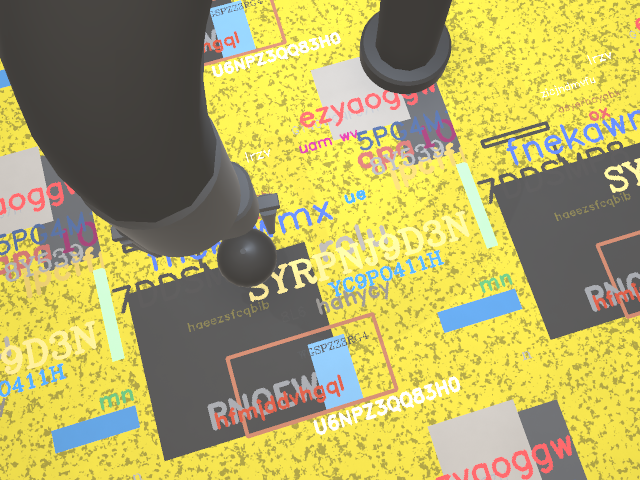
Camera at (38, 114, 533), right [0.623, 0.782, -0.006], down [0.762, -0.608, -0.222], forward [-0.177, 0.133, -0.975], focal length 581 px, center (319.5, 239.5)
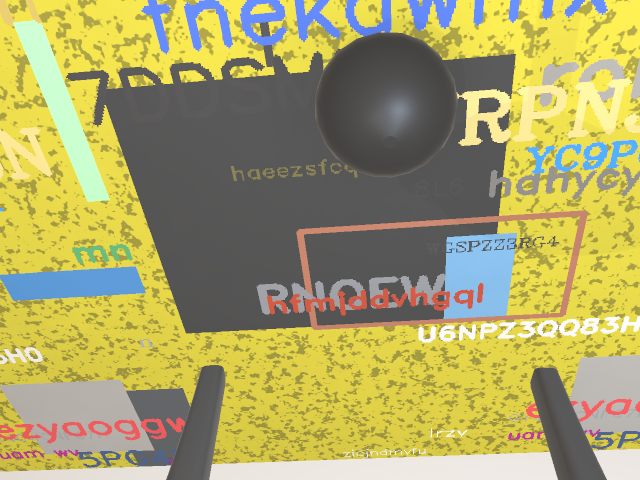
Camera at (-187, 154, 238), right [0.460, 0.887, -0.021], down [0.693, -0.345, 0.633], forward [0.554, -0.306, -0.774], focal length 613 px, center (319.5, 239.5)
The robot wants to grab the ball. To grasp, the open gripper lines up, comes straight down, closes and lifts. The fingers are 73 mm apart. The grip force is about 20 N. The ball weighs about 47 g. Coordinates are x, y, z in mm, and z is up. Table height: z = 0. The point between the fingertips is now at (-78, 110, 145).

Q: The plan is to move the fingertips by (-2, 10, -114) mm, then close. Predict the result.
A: It's held firmly, and lifts cleanly.

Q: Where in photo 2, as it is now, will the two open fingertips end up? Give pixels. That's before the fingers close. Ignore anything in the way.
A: (286, 121) and (481, 121)

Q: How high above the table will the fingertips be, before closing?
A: 31 mm

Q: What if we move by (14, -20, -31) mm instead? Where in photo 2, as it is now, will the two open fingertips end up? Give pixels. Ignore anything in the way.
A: (207, 335) and (451, 337)
